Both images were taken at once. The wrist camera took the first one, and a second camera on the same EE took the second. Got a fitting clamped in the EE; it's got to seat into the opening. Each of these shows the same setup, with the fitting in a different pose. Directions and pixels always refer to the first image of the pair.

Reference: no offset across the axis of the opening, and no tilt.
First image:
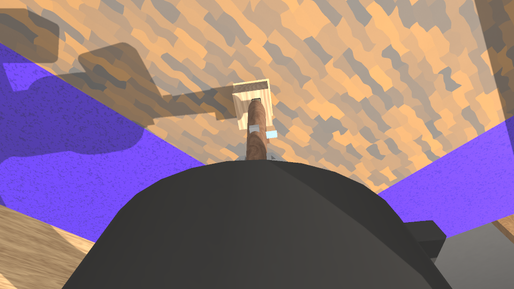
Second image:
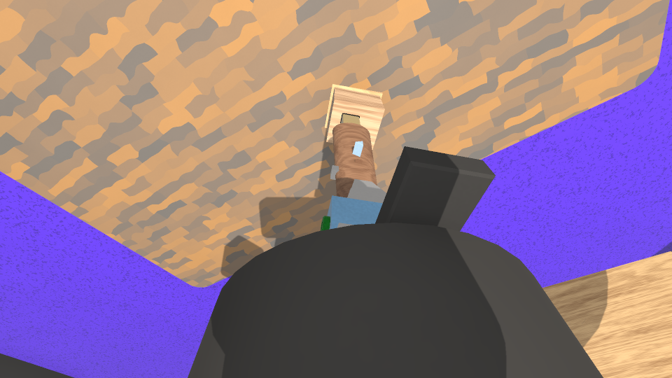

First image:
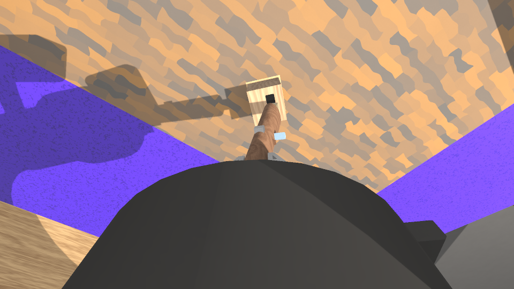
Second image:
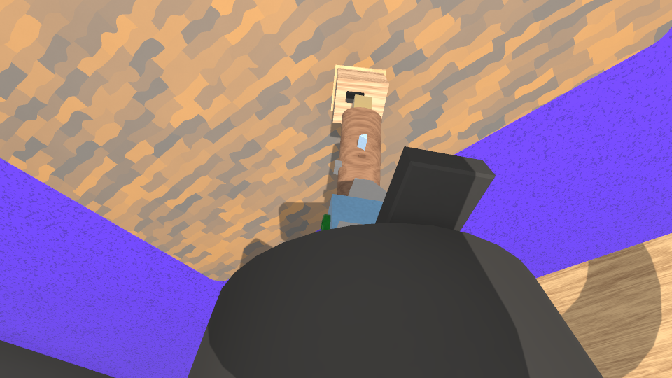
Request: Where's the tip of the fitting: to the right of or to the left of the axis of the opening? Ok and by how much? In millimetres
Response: 2 mm right
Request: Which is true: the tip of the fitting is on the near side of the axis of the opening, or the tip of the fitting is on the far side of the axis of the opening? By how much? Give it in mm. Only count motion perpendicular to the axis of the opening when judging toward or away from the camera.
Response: 4 mm to the far side
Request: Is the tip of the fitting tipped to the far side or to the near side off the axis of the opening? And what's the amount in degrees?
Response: 4° to the far side
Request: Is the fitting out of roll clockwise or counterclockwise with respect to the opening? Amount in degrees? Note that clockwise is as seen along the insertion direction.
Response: 1° clockwise
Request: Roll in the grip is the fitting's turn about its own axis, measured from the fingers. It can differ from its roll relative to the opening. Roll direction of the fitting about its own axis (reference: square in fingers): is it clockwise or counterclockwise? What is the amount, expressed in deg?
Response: 3° counterclockwise
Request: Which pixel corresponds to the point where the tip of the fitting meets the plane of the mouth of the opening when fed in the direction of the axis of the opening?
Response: [273, 105]
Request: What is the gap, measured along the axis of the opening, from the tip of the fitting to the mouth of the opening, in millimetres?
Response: 11
